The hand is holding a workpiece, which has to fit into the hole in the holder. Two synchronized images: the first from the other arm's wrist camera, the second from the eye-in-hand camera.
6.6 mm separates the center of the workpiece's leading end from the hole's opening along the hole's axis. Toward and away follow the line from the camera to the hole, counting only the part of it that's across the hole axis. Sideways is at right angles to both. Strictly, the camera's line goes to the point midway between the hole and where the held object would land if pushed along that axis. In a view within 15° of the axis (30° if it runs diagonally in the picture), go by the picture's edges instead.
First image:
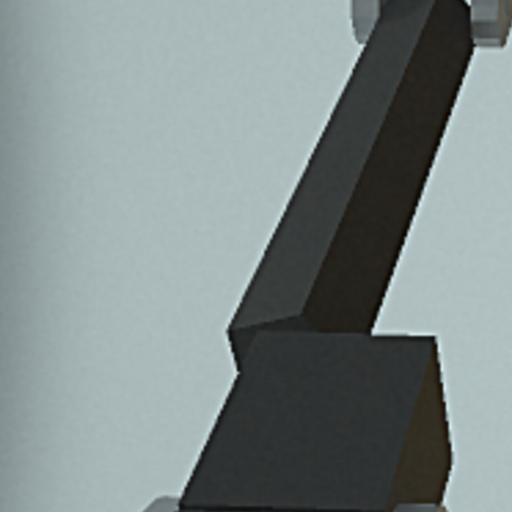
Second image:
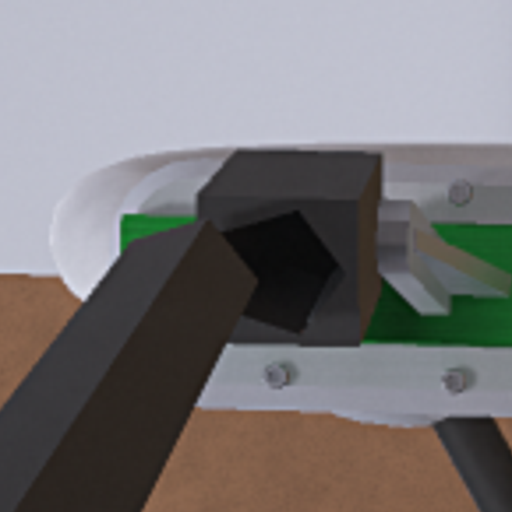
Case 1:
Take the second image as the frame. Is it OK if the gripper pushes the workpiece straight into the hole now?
No. Shift the workpiece 10.4 mm right and 0.8 mm down in the image. Then guide it straight in.
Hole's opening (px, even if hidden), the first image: x=358, y=397
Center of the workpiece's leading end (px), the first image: x=290, y=364
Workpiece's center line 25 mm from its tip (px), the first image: x=340, y=245
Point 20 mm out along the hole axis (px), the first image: x=393, y=298
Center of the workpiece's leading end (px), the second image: x=189, y=279
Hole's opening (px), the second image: x=278, y=272
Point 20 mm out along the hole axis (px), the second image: x=252, y=316
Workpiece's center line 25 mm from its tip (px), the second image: x=148, y=345
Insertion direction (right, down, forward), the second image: [0.02, -0.28, 0.96]
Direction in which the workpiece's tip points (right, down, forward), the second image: [0.00, -0.31, 0.95]
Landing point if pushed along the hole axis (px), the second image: x=199, y=266
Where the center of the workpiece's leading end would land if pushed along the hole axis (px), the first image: x=275, y=398
